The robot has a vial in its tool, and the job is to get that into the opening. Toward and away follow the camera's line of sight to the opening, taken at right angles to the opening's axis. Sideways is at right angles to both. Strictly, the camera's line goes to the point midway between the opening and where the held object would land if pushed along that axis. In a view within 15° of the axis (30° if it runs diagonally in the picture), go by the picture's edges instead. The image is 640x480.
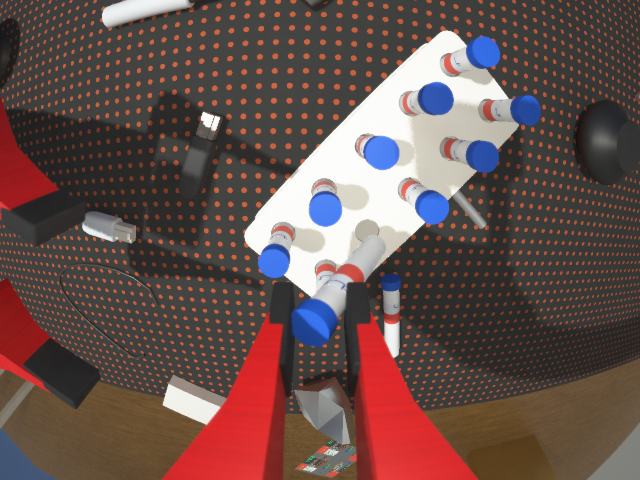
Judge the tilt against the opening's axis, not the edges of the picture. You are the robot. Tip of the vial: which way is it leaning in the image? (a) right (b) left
a
